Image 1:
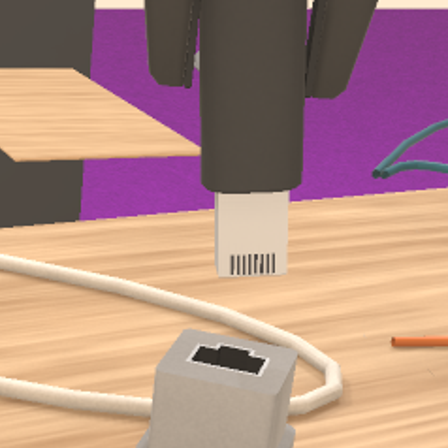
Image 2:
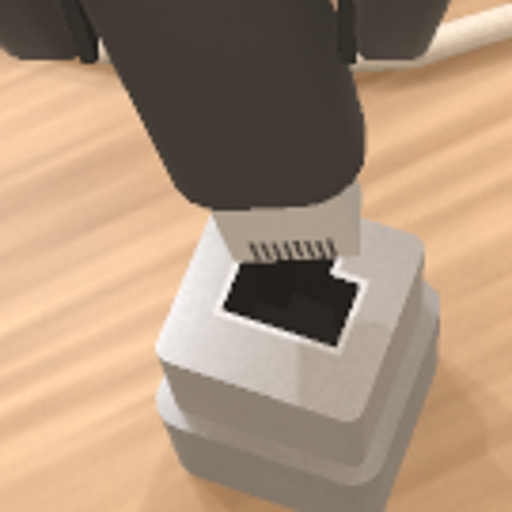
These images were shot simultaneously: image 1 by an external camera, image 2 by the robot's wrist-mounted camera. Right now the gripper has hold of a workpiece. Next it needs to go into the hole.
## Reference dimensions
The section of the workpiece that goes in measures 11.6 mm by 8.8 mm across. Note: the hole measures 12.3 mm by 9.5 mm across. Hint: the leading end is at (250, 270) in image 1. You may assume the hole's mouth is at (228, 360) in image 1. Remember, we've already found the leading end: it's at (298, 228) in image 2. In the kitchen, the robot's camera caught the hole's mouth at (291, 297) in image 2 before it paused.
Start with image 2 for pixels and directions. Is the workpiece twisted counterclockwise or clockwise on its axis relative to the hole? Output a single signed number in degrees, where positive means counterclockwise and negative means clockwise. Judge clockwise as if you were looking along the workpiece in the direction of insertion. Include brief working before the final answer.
Across its leading end, its midline runs from (236, 231) to (361, 224)
Matched to the hole, that would run from (240, 212) to (357, 244)
So it's rolled about 20° counterclockwise
Answer: +20

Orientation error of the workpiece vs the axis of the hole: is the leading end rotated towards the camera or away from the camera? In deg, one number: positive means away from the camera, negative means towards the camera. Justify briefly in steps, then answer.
If it were straight, the workpiece would be seen about 24° from end-on
It's seen about 28° from end-on
Its top leans 28 - 24 = 4° away from the camera, so its leading end points towards the camera
Answer: -4

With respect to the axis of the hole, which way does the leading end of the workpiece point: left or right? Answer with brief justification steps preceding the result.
Leading end at (298, 228)
30 mm back along its center line: (230, 53)
If it were straight, that would be at (277, 65)
The difference has a component of 44.5 px left
At about 13.26 px/mm, that's 44.5 / 13.26 = 3.4 mm
Its top leans asin(3.4 / 30) = 7° that way, so its leading end points right
Answer: Right

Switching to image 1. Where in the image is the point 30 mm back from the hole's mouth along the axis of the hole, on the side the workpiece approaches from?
(251, 196)

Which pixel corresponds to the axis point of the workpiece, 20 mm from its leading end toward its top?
(251, 154)

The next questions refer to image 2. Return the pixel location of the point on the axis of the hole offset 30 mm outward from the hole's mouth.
(270, 165)

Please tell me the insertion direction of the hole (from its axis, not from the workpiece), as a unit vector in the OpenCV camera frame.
[0.00, 0.29, 0.96]

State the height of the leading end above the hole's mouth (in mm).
16.9

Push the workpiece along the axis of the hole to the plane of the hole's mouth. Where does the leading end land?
(307, 296)

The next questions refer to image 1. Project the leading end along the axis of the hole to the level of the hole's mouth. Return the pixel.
(237, 360)

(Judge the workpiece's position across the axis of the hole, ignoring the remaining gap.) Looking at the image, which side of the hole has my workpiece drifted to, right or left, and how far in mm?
Right, 1.6 mm

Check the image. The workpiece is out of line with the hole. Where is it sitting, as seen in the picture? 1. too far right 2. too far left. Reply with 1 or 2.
1
